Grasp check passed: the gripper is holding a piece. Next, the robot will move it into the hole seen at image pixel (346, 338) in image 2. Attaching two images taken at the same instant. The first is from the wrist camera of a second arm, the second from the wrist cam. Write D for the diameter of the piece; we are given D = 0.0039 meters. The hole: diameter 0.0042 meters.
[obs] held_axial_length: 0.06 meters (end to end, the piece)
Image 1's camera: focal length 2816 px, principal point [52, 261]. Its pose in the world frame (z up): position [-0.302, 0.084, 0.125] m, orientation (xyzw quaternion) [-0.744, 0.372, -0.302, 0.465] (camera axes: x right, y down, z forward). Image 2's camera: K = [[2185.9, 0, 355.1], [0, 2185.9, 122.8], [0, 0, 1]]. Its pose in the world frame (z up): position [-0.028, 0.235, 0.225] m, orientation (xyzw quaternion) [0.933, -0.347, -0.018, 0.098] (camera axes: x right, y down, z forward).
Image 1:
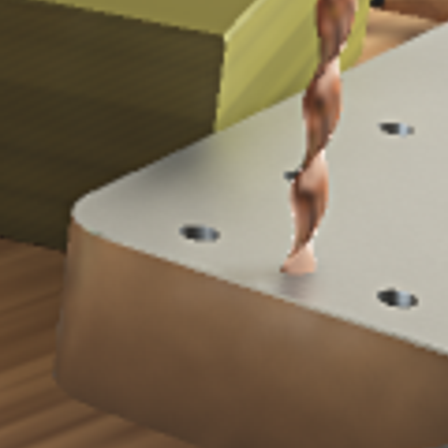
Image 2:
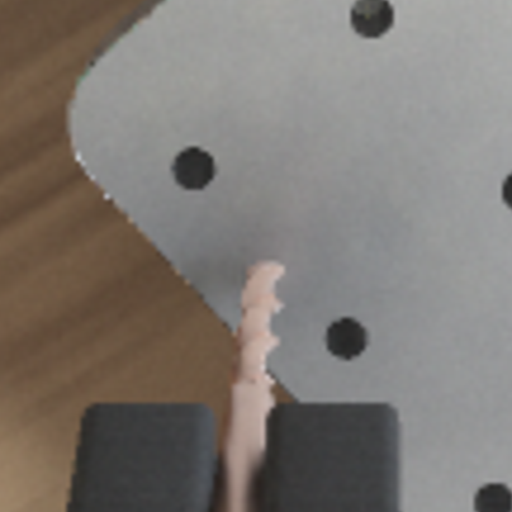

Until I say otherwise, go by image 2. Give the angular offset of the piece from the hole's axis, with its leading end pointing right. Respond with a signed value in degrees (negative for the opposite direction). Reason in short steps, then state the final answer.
Leading end at [265, 271]
50 mm back along its center line: [238, 486]
If it were straight, that would be at [261, 446]
The difference has a component of 24.6 px left
At about 13.35 px/mm, that's 24.6 / 13.35 = 1.8 mm
Its back end leans asin(1.8 / 50) = 2° that way, so its leading end points right
So: 2
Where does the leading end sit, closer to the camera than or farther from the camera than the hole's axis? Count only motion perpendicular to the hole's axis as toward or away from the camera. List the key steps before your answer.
Image 2: leading end at [265, 271], hole at [346, 338]
Image 1: leading end at [298, 269], hole at [397, 298]
Let g be the gap along the axis, d the offset away from image 2's camera, and s the offset to the right in image 2
s ≈ -7.6 mm
In image 2 it looks -7.3 mm out along the axis: 0.29 g + 0.95 d + 0.06 s = -7.3
In image 1 it looks 1.2 mm out along the axis: 0.92 g - 0.33 d + 0.18 s = 1.2
Solving: g = 0.2 mm, d = -7.3 mm
So: Closer
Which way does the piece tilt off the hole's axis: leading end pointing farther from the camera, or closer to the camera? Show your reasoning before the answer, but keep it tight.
If it were straight, the piece would be seen about 15° from end-on
It's seen about 19° from end-on
Its back end leans 19 - 15 = 4° farther from the camera, so its leading end points closer to the camera
So: Closer
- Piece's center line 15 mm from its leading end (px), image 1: [317, 132]
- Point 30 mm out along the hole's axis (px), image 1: [445, 7]
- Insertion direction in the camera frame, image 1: [-0.10, 0.92, 0.38]
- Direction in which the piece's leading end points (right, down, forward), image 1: [-0.09, 0.89, 0.45]
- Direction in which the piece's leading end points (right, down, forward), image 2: [0.00, -0.26, 0.97]
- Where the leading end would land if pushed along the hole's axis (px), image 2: [265, 271]
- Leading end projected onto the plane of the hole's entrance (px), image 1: [297, 271]
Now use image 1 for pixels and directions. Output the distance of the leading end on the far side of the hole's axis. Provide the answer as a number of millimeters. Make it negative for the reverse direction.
2.9
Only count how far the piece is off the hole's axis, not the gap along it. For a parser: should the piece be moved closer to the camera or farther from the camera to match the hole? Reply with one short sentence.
It should be moved closer to the camera.
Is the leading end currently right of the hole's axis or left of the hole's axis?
Left
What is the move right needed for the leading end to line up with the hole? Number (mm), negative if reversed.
10.1
